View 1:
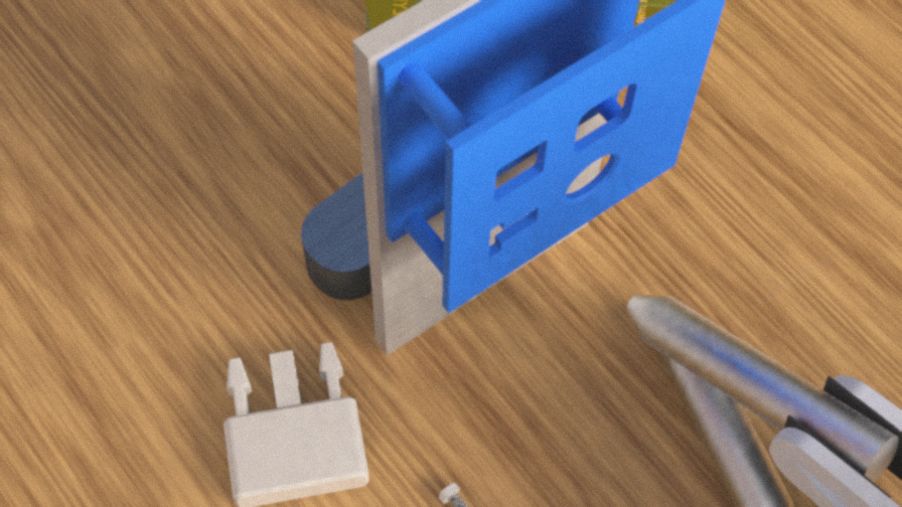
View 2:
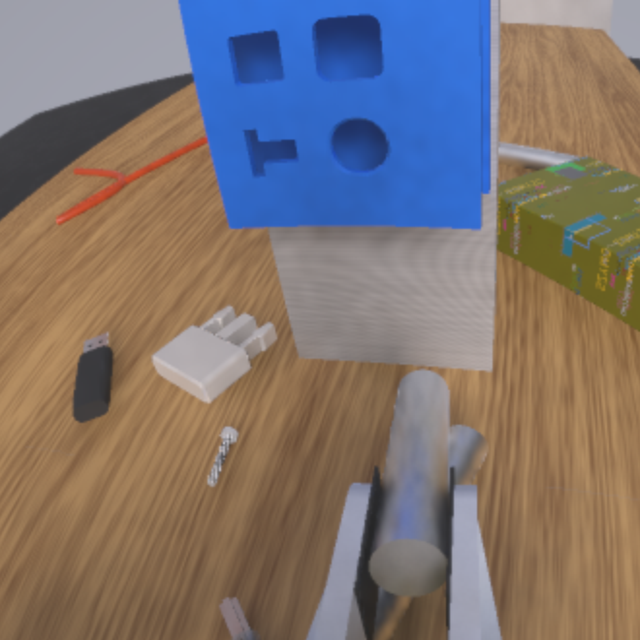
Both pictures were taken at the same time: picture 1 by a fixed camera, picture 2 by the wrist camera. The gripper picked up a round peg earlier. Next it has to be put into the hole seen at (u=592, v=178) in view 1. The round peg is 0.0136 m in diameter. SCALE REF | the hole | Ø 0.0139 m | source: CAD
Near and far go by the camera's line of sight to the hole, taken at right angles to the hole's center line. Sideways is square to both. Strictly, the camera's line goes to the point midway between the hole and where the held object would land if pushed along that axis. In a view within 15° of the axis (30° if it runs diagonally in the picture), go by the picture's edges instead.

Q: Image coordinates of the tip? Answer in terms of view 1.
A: (633, 303)
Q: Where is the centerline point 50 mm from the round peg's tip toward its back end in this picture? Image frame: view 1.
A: (791, 403)
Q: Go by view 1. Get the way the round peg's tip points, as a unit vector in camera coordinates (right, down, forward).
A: [-0.68, -0.46, 0.56]
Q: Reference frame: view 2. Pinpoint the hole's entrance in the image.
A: (358, 147)
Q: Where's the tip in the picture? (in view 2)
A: (424, 380)
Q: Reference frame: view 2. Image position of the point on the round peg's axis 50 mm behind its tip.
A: (415, 483)
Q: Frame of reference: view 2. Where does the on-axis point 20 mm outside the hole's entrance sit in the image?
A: (331, 180)
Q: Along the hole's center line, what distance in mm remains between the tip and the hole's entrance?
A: 10.4 mm
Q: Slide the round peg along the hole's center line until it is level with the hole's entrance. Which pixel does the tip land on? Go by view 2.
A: (430, 356)
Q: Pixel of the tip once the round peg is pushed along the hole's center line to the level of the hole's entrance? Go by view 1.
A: (608, 274)
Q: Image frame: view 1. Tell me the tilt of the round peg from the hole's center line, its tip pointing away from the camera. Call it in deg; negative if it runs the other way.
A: +13
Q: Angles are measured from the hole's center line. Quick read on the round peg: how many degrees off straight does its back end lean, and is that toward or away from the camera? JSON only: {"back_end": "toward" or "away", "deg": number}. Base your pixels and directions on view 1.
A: {"back_end": "toward", "deg": 13}
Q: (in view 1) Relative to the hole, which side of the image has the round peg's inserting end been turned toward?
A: Left
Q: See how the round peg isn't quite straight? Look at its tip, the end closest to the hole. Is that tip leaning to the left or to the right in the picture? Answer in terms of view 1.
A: Left
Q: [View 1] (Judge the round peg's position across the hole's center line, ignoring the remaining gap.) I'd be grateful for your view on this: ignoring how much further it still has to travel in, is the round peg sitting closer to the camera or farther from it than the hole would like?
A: farther
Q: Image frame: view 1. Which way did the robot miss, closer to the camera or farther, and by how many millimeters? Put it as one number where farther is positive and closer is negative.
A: +63.7 mm
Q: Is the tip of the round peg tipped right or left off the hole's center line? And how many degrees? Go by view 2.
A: left, 1°
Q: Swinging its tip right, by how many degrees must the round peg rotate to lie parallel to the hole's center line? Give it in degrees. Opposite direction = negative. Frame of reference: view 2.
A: +1
